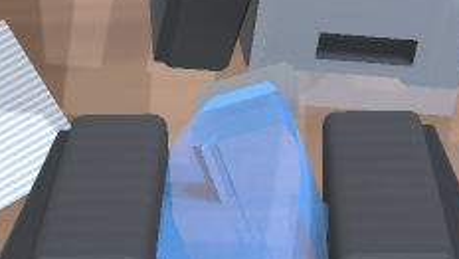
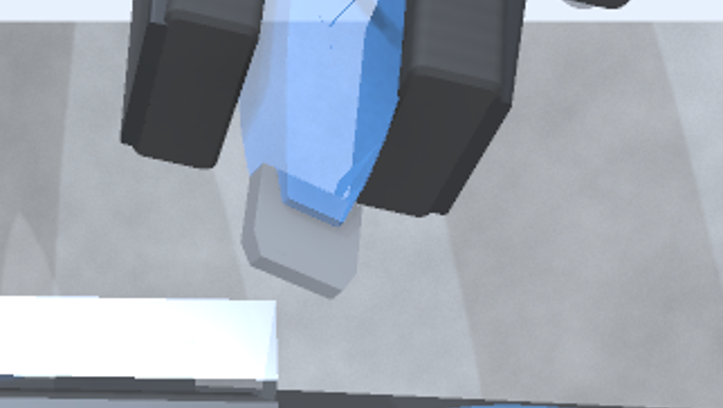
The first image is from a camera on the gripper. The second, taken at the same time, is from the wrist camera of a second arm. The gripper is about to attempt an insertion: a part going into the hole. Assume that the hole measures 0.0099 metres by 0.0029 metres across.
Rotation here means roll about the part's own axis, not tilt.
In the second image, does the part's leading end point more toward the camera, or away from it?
toward

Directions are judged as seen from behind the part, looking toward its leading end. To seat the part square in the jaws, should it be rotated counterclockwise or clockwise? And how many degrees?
clockwise, 17°
